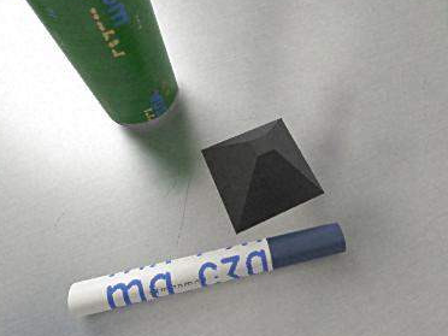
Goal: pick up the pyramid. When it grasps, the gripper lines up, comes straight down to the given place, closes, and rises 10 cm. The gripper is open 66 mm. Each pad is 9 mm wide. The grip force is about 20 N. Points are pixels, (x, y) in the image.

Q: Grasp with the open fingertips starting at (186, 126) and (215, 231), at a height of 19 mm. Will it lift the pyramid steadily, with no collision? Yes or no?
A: No
